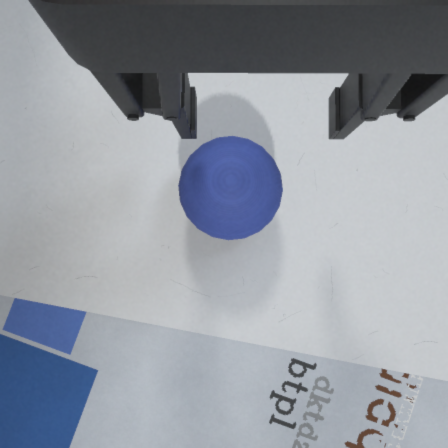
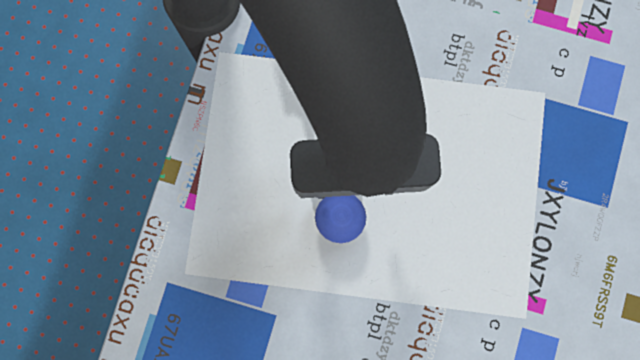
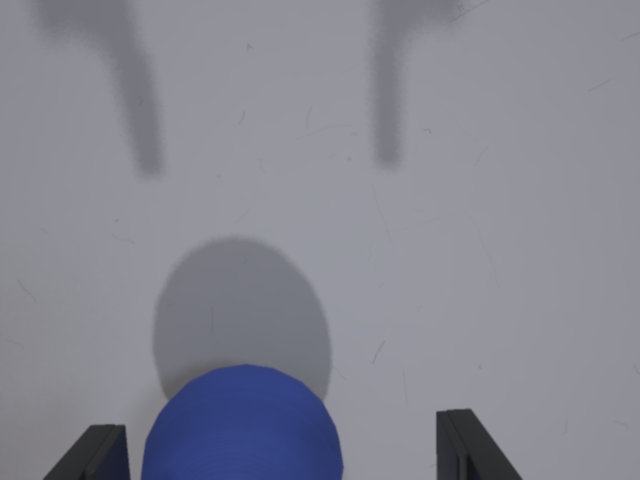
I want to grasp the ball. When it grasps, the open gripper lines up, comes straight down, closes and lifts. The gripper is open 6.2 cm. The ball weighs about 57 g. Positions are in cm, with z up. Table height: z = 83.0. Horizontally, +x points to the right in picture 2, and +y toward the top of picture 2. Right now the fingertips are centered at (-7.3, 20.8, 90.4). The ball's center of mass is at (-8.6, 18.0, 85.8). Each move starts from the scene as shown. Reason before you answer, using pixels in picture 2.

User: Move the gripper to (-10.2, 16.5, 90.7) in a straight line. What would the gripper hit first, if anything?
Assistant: Path of the gripper's tip: (354, 187) to (325, 228)
Height above the table: 7.4 cm to 7.7 cm
Nothing is in the way.
Answer: Nothing

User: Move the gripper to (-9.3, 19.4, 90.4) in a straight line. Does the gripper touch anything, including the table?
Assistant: Path of the gripper's tip: (354, 187) to (335, 201)
Height above the table: 7.4 cm to 7.4 cm
Nothing is in the way.
Answer: No.

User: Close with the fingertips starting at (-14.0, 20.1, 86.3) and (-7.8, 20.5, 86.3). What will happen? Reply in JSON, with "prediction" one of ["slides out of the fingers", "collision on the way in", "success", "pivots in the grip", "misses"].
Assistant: Open fingertips: (291, 197) and (347, 194)
Their height above the table: 3.3 cm
Way in: a finger hits the ball at (349, 201).
Answer: {"prediction": "collision on the way in"}

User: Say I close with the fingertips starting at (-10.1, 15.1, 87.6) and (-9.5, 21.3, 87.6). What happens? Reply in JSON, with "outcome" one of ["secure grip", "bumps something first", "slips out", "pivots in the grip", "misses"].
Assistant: Open fingertips: (326, 243) and (332, 186)
Their height above the table: 4.6 cm
Way in: clear.
The fingers overlap it by 1.1 cm from their tips.
They meet a corner or a slope.
That's too steep for friction to hold.
Answer: {"outcome": "slips out"}

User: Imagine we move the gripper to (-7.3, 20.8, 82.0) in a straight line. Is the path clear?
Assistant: Path of the gripper's tip: (354, 187) to (350, 196)
Height above the table: 7.4 cm to -1.0 cm
After 3.1 cm, a finger hits the ball at (324, 201).
Answer: No.

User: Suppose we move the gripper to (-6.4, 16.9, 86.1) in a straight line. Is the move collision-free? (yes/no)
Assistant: Path of the gripper's tip: (354, 187) to (360, 227)
Height above the table: 7.4 cm to 3.1 cm
After 2.8 cm, a finger hits the ball at (328, 215).
Answer: no

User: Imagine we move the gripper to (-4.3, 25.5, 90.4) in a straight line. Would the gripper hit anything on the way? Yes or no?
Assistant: Path of the gripper's tip: (354, 187) to (382, 142)
Height above the table: 7.4 cm to 7.4 cm
Nothing is in the way.
Answer: No

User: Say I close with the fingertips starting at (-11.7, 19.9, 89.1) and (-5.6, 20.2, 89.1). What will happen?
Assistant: Open fingertips: (311, 197) and (370, 194)
Their height above the table: 6.1 cm
Way in: clear.
Between the pads: nothing. They close 0.7 cm short of it.
Answer: The fingers miss it, and close on air.
